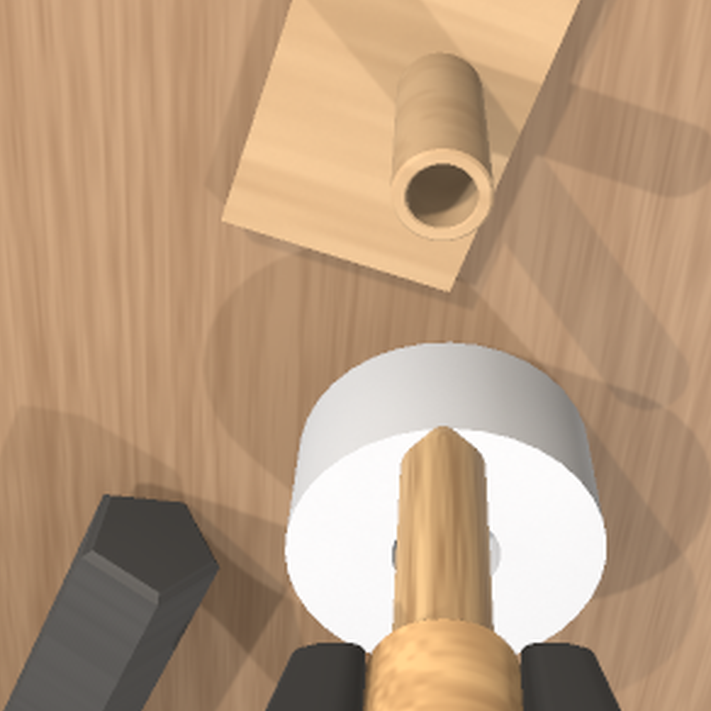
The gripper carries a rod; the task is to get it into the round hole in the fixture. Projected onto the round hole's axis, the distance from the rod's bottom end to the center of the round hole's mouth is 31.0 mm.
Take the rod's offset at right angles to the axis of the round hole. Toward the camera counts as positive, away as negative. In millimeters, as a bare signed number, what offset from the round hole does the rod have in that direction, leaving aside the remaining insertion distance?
-7.9

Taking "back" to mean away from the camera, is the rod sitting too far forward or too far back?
too far back

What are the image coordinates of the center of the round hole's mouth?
[442, 197]

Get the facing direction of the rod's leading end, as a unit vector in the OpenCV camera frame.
[0.00, -0.47, 0.88]

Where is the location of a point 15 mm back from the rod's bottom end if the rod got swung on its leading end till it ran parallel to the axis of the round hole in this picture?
[445, 561]

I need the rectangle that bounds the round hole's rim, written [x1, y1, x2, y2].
[406, 165, 478, 229]

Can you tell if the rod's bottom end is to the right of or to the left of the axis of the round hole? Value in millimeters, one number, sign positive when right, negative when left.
-0.5

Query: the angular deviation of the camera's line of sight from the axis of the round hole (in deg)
28

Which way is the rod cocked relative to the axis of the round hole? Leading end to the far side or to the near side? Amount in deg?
0°

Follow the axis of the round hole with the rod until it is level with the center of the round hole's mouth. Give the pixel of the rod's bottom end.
[439, 259]

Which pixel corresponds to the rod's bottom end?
[443, 436]

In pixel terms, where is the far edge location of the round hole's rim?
[443, 229]

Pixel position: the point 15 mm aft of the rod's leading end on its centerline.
[443, 561]

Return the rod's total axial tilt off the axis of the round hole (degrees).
1
